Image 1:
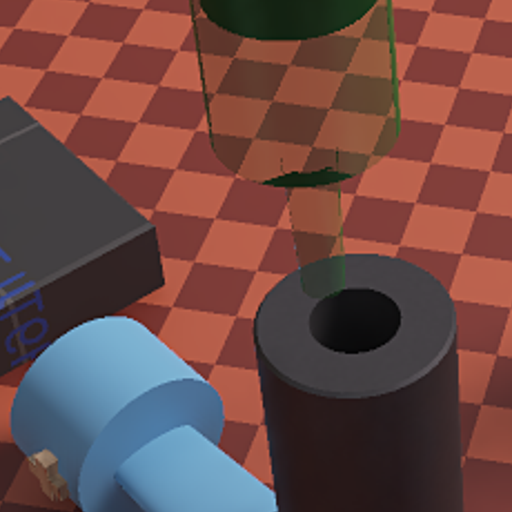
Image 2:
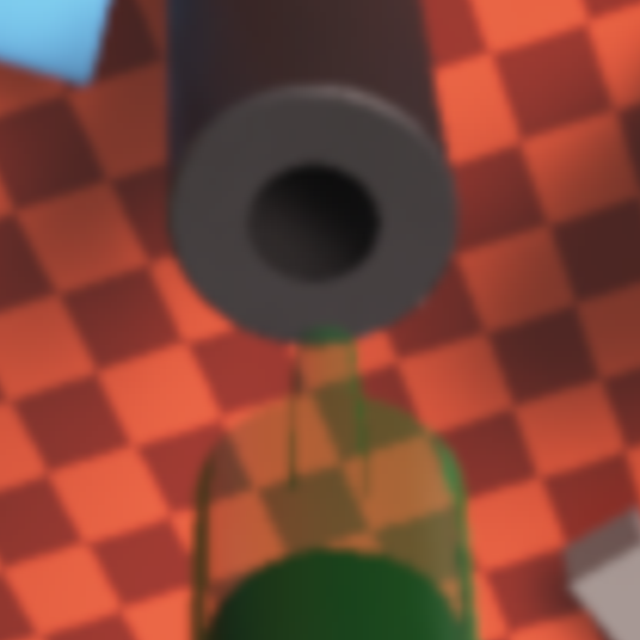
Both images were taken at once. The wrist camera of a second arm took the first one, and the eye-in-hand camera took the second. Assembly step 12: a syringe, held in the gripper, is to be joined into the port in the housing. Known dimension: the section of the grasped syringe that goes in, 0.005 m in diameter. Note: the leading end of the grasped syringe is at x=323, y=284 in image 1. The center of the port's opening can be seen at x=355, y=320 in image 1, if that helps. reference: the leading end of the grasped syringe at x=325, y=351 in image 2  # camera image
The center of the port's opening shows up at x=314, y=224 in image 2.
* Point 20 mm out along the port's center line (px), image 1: x=341, y=165
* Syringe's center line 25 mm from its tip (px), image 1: x=299, y=66
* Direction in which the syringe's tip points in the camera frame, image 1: [-0.02, 0.76, 0.64]
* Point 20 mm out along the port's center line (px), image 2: x=329, y=386
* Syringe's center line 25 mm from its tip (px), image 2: x=332, y=573
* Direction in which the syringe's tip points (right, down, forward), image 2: [-0.09, -0.65, 0.76]
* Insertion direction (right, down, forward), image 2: [-0.12, -0.67, 0.74]
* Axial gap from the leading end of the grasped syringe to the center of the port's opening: 0.9 cm
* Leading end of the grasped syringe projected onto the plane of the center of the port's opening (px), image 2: x=318, y=282
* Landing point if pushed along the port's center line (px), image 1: x=330, y=350
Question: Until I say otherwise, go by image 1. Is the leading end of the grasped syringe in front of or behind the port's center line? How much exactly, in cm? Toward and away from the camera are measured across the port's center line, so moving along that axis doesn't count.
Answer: In front, 0.4 cm
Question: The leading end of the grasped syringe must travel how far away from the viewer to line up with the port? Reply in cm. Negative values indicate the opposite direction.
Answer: 0.4
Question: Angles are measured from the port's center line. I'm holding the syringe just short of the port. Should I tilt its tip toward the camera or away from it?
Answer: Away from the camera.
